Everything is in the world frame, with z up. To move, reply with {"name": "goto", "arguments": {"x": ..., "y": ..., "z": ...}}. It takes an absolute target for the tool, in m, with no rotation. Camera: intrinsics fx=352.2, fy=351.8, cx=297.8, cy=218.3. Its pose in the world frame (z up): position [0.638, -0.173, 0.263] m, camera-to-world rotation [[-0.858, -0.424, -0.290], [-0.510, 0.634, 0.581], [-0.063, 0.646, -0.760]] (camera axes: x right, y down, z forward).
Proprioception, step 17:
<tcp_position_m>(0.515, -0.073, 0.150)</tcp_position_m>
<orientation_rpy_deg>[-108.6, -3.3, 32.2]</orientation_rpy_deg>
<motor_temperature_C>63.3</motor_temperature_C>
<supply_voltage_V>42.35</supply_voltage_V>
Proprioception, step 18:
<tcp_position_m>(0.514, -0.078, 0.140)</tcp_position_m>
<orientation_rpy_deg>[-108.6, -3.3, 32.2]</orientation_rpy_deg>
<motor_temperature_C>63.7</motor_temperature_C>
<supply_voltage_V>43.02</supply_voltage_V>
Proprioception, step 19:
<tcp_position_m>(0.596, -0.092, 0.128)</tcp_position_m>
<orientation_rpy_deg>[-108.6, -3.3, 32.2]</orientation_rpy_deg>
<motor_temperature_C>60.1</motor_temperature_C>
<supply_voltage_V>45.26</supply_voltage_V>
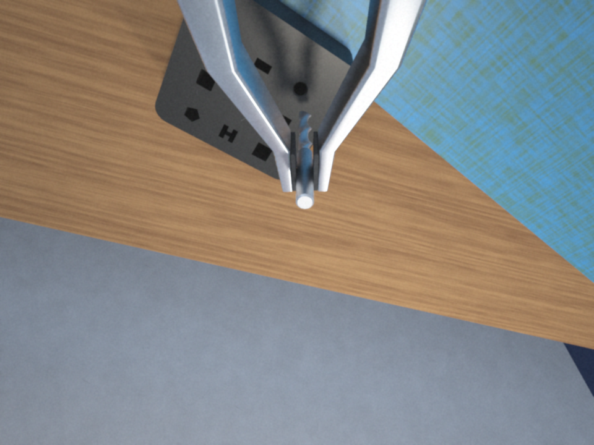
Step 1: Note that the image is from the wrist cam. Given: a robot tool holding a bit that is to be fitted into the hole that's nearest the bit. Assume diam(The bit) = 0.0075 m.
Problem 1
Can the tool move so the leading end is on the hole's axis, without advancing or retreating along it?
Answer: {"name": "goto", "arguments": {"x": 0.604, "y": -0.097, "z": 0.128}}

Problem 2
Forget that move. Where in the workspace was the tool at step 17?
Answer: (0.515, -0.073, 0.150)
